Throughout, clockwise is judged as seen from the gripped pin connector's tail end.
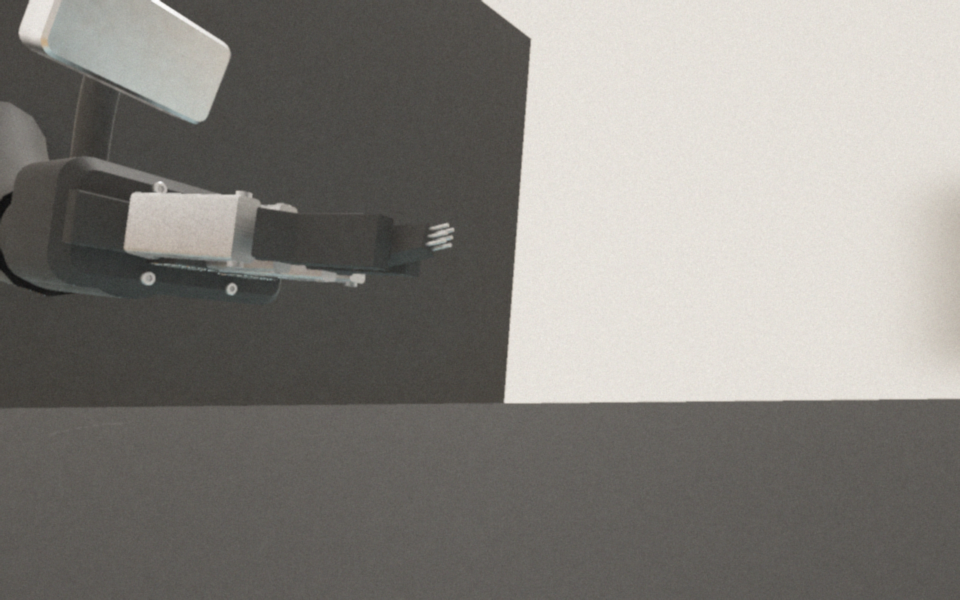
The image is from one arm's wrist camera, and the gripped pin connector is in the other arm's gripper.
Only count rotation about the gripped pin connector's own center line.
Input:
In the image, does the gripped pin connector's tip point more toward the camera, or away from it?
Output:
Toward
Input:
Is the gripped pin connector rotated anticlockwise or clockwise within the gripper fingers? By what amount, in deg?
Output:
Anticlockwise, 21 degrees
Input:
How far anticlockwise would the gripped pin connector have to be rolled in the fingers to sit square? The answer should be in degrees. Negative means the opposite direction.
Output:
-21
